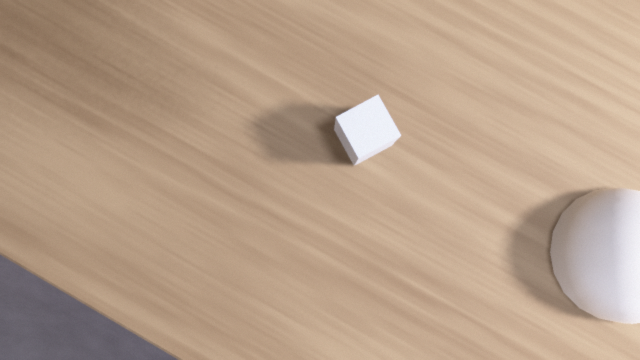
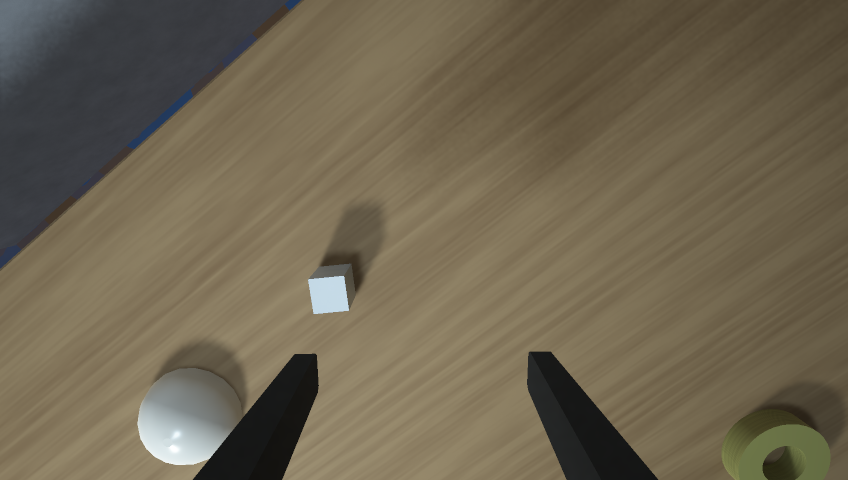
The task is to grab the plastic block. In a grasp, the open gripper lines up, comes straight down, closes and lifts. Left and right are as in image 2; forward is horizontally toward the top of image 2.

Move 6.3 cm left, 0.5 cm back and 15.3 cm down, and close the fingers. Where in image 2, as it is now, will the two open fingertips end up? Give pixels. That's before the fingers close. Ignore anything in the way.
[276, 265] and [379, 264]

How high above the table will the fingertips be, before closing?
1.4 cm

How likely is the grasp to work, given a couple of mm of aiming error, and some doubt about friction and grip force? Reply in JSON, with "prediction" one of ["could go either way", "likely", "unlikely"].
{"prediction": "could go either way"}

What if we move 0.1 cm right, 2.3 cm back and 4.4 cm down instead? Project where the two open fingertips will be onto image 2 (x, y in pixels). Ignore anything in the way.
[344, 369] and [502, 367]

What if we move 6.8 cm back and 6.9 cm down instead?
[355, 426] and [489, 424]

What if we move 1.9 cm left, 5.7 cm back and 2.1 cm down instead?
[289, 476] and [461, 474]

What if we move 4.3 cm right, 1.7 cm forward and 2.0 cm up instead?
[452, 350] and [701, 347]
